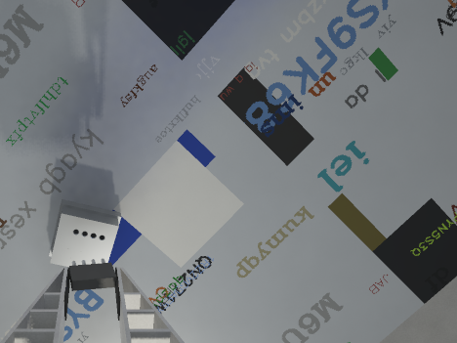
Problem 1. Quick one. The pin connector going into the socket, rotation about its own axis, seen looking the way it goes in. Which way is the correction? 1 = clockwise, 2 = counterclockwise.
1

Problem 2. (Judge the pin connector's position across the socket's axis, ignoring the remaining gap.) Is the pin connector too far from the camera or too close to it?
Too far from the camera, by 3.9 mm.

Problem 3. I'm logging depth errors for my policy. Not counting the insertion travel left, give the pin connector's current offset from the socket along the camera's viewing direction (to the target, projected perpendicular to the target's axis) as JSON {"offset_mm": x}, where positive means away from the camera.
{"offset_mm": 3.9}

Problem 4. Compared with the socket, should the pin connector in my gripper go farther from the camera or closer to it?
It should go closer to the camera.

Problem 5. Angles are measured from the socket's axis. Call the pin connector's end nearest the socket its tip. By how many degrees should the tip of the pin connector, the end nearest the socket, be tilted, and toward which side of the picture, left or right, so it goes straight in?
9.1° to the right

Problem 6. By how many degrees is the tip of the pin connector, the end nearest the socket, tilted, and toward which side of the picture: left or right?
9.1° to the left

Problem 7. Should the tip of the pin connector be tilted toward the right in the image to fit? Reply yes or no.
yes
